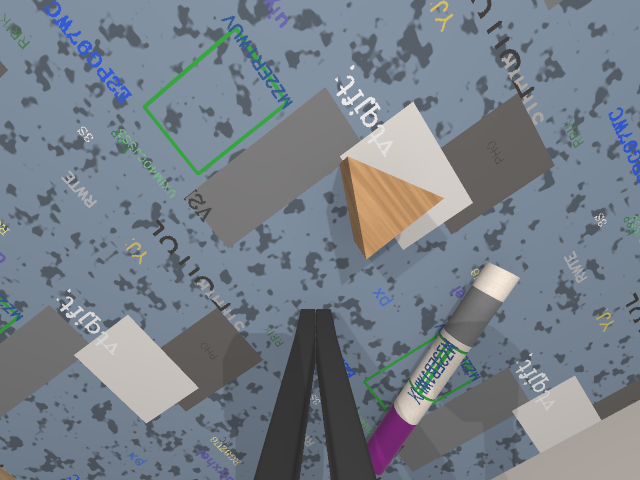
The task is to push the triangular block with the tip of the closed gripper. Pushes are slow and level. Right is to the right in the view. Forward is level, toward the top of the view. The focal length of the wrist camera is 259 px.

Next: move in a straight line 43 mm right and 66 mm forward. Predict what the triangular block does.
It slides, and turns counterclockwise by about 45° (seen from above).

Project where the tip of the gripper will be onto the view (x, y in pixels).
(400, 202)

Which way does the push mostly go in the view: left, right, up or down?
up

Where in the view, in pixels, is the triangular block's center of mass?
(376, 203)

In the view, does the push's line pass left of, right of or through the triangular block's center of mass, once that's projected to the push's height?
Right of it

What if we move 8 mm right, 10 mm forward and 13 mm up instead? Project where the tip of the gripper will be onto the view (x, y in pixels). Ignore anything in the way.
(332, 316)
